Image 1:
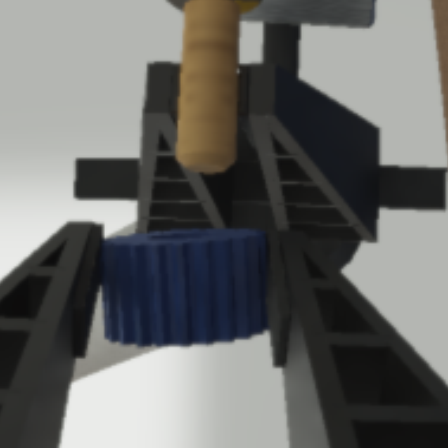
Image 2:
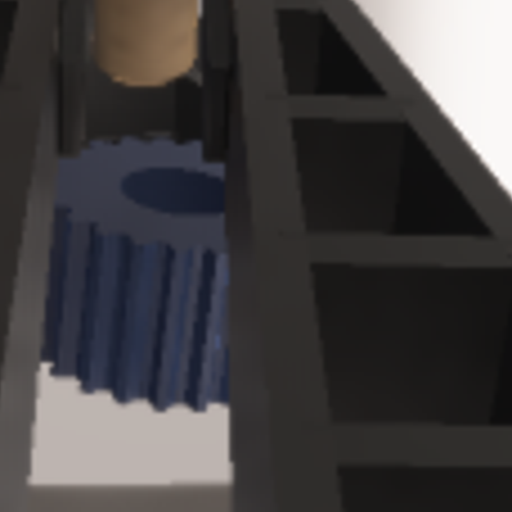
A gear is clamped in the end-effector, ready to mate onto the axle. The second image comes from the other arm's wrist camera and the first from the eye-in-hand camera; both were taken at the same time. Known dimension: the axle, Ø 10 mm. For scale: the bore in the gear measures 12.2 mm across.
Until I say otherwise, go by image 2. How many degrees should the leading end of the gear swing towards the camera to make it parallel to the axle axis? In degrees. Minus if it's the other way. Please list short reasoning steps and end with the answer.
Leading end at [180, 191]
10 mm back along its center line: [169, 282]
If it were straight, that would be at [175, 270]
The difference has a component of 15.3 px closer to the camera
At about 6.22 px/mm, that's 15.3 / 6.22 = 2.5 mm
Its tail end leans asin(2.5 / 10) = 14° that way, so its leading end points farther from the camera
=> 14

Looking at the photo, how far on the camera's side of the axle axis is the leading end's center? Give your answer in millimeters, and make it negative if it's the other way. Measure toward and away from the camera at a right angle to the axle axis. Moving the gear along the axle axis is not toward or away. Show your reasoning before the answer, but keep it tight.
Image 2: leading end at [180, 191], axle at [142, 68]
Image 1: leading end at [181, 236], axle at [205, 168]
Let g be the gap along the axis, d the offset away from image 2's camera, and s the offset to the right in image 2
s ≈ 4.4 mm
In image 2 it looks 11.9 mm out along the axis: 0.84 g - 0.54 d + 0.01 s = 11.9
In image 1 it looks 11.9 mm out along the axis: 0.98 g - 0.22 d + 0.03 s = 11.9
Solving: g = 10.9 mm, d = -5.0 mm
=> 5.0

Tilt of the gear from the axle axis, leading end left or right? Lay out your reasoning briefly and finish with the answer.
Leading end at [180, 191]
10 mm back along its center line: [169, 282]
If it were straight, that would be at [175, 270]
The difference has a component of 5.9 px left
At about 9.82 px/mm, that's 5.9 / 9.82 = 0.6 mm
Its tail end leans asin(0.6 / 10) = 3° that way, so its leading end points right
=> right

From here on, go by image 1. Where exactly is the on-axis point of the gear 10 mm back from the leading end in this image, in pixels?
[185, 293]

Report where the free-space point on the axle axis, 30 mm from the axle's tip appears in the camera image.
[197, 345]

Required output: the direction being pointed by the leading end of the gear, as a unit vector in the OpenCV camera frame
[-0.05, -0.99, -0.15]

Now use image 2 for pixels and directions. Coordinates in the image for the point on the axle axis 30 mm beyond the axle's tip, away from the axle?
[132, 304]

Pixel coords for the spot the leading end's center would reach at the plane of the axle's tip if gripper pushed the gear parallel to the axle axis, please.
[186, 99]

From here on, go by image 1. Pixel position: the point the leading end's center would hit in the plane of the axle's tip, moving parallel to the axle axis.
[184, 174]
